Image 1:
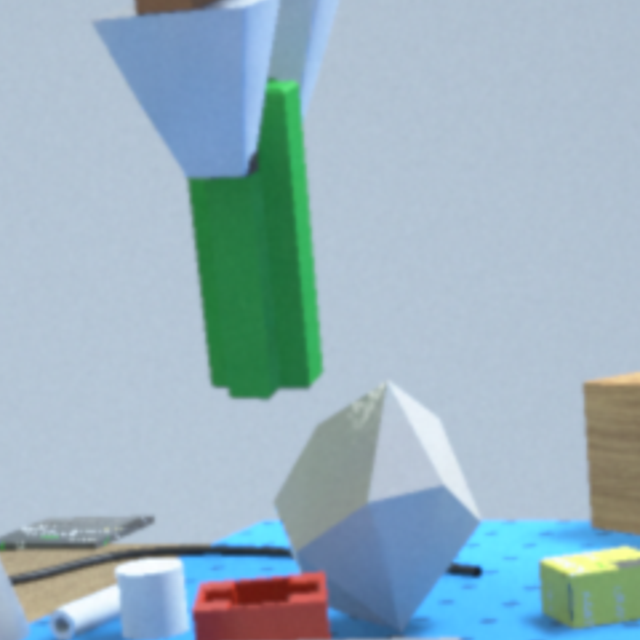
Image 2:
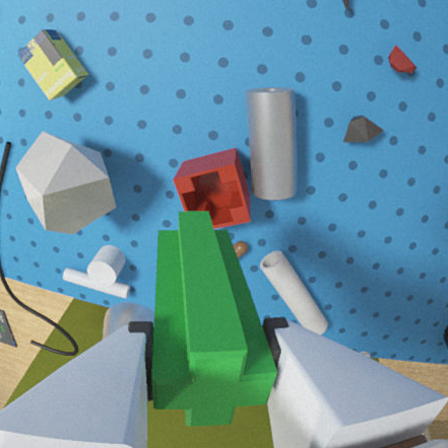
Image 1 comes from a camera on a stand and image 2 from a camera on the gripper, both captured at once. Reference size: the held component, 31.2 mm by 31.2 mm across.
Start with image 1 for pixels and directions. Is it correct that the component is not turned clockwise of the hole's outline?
No
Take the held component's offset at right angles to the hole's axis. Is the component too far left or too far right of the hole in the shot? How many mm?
Right, 8.1 mm
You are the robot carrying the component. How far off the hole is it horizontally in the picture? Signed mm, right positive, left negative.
+8.1 mm
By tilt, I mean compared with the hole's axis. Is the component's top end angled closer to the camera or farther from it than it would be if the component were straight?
It's angled closer to the camera.
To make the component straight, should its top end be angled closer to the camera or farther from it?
It should be angled farther from the camera.
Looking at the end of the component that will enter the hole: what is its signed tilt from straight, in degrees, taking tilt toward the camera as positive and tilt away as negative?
-13.7°
